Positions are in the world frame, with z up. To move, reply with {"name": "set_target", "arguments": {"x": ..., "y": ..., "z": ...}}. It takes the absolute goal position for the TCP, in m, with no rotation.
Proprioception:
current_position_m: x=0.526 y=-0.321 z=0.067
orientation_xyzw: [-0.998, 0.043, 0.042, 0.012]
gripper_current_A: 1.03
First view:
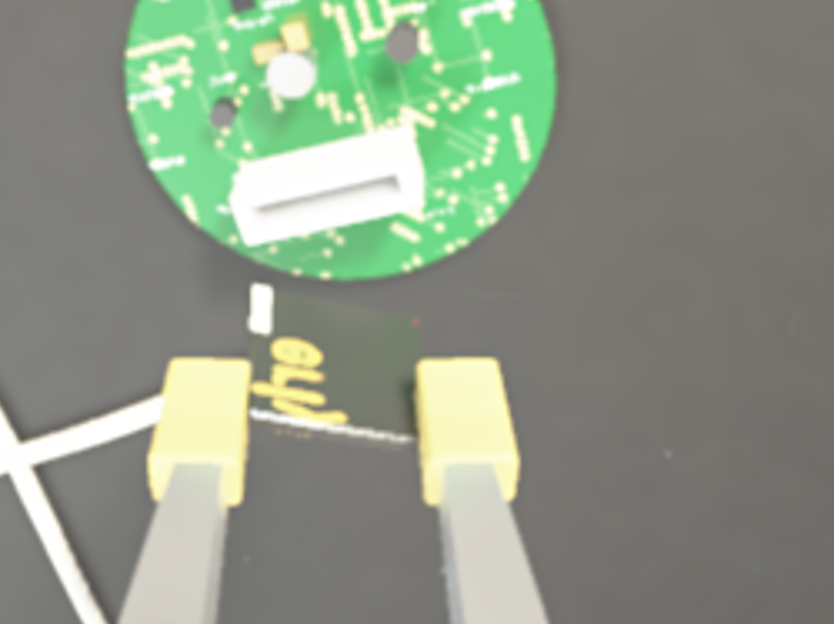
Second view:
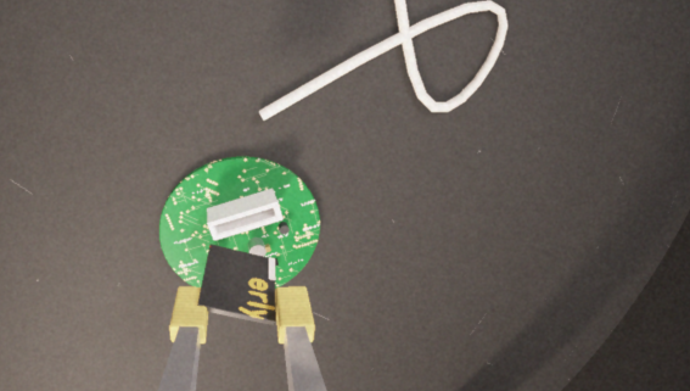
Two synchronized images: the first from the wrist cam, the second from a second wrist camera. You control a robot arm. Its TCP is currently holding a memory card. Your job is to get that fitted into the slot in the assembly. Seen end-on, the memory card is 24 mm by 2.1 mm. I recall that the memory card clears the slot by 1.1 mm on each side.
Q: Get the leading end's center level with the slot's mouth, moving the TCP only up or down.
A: {"name": "set_target", "arguments": {"x": 0.526, "y": -0.321, "z": 0.038}}
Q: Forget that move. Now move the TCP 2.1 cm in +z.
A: {"name": "set_target", "arguments": {"x": 0.526, "y": -0.321, "z": 0.088}}
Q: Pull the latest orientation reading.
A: [-0.998, 0.043, 0.042, 0.012]
